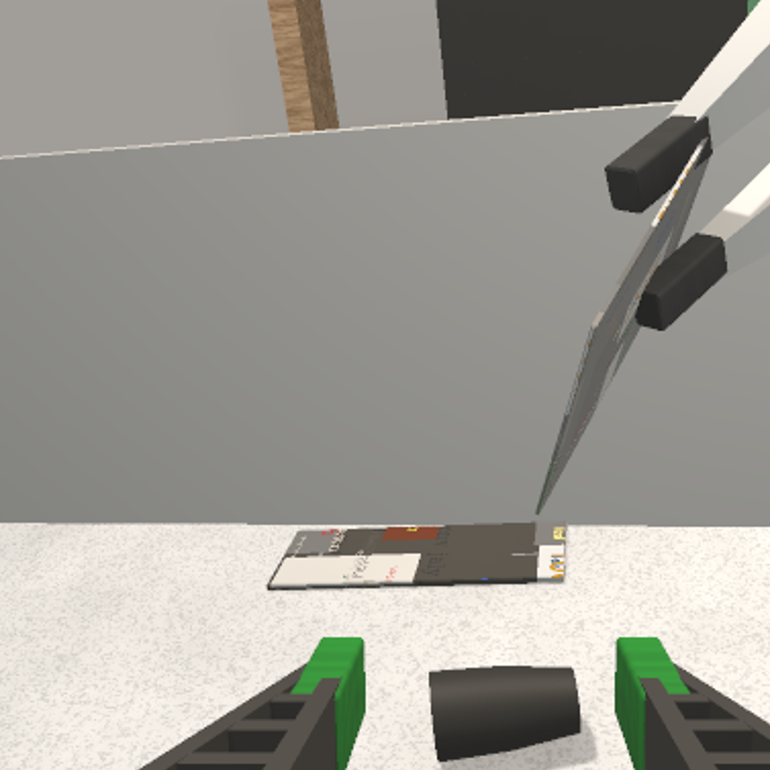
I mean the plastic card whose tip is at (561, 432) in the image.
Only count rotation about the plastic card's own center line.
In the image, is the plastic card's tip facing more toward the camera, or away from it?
toward

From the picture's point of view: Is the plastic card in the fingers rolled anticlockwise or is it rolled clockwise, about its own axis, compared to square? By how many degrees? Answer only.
clockwise, 26 degrees

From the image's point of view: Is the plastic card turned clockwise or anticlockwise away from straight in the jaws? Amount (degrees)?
clockwise, 26 degrees

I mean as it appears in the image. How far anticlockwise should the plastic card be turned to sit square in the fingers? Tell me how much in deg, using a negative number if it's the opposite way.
26
